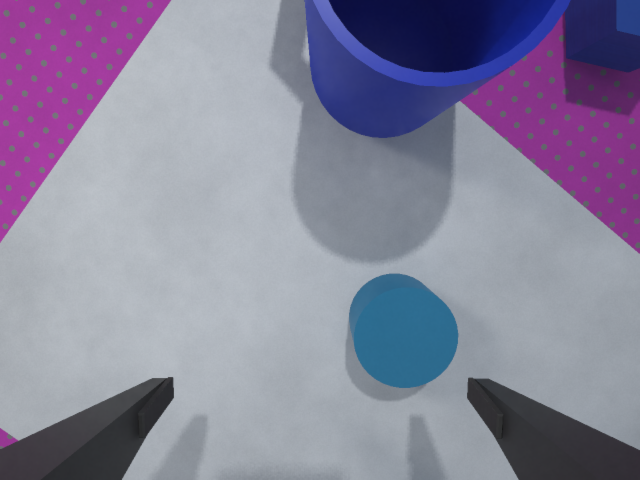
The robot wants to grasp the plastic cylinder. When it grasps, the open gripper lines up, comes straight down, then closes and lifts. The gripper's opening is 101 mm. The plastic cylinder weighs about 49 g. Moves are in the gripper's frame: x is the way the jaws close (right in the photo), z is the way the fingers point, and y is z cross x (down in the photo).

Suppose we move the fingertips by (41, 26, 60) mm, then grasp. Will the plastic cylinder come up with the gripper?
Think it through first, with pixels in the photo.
Open fingertips: (301, 376) and (501, 377)
Their height above the table: 14 mm
Way in: clear.
The fingers overlap it by 17 mm from their tips.
They meet a corner or a slope.
That's too steep for friction to hold.
Answer: No

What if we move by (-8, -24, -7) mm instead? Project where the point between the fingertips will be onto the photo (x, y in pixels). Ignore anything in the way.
(296, 325)

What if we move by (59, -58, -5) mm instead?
(506, 220)

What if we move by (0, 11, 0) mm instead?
(320, 417)

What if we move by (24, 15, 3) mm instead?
(387, 422)
